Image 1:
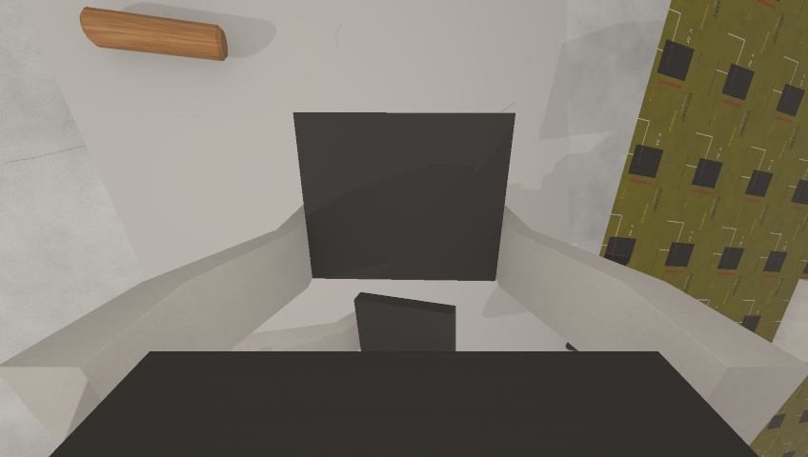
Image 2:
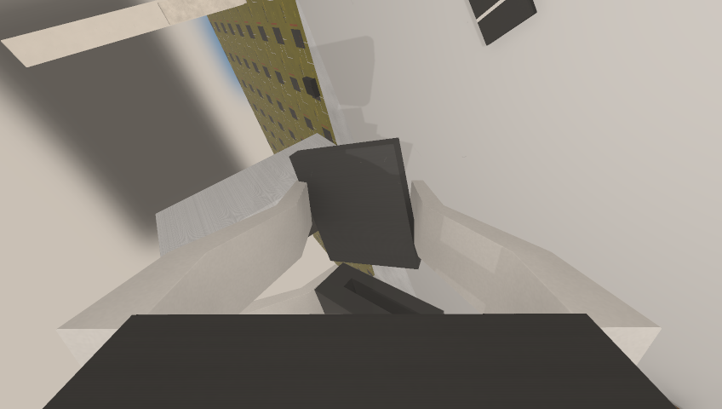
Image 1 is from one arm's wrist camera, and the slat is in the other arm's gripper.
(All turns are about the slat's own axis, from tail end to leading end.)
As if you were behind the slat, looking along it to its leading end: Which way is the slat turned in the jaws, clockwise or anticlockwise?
Clockwise

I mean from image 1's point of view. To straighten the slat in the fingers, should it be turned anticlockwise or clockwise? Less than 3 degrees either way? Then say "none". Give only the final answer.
Clockwise

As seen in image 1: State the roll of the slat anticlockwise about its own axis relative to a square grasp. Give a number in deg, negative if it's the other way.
23.1

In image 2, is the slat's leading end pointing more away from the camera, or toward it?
Away
